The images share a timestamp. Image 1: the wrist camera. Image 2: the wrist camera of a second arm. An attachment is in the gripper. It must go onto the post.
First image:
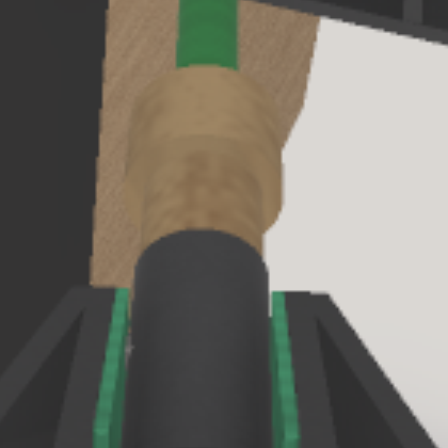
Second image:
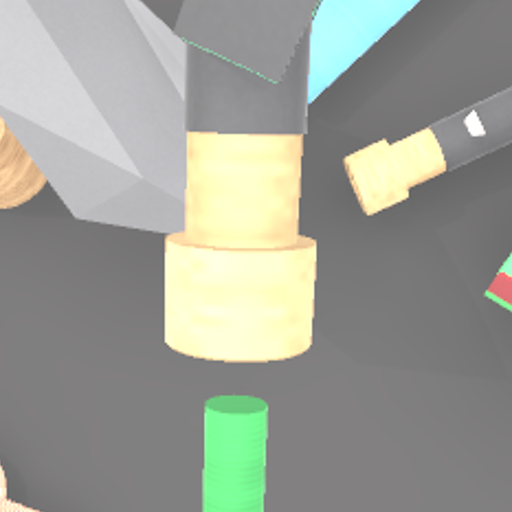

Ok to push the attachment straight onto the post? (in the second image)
Yes. It's lined up and straight, so push it straight on.
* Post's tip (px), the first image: (206, 81)
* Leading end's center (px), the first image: (205, 123)
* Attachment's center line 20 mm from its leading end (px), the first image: (200, 287)
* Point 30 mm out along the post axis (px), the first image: (200, 327)
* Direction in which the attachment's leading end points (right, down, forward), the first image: [0.02, -0.55, 0.83]
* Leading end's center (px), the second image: (237, 343)
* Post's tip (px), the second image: (236, 404)
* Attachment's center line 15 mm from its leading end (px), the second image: (243, 178)
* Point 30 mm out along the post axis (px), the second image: (246, 69)
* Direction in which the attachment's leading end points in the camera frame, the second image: [-0.03, 0.95, 0.30]
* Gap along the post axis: 6 mm
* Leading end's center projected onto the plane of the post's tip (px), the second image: (235, 404)
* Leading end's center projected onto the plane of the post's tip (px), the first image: (206, 81)
